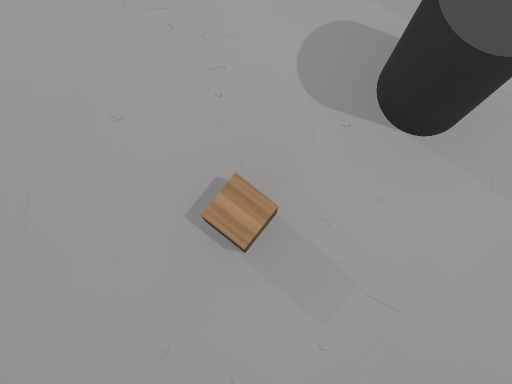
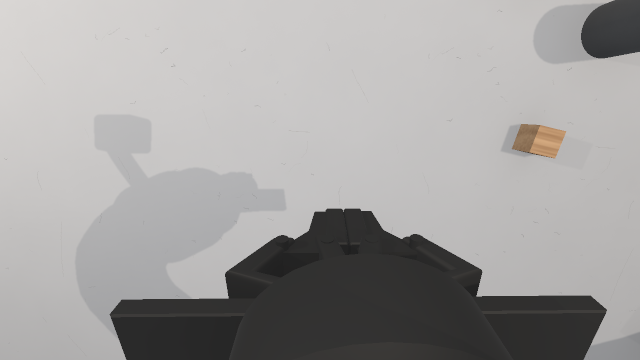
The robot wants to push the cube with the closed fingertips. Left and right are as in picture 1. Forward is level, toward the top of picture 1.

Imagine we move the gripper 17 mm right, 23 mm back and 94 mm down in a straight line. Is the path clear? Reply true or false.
true
